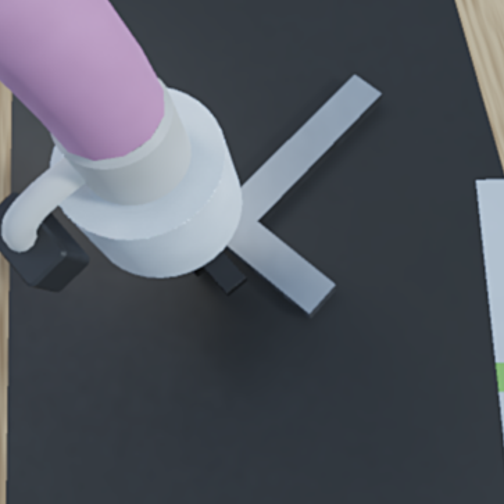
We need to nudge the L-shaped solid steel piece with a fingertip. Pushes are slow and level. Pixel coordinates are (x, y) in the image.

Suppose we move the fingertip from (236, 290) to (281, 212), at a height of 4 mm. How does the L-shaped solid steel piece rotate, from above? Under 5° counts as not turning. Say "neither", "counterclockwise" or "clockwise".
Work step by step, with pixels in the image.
In the image, it goes mostly up.
The center of mass is at (292, 192).
The push's line passes through the center of mass.
Pushing up, through the center of mass, slides it with almost no turn.
Answer: neither
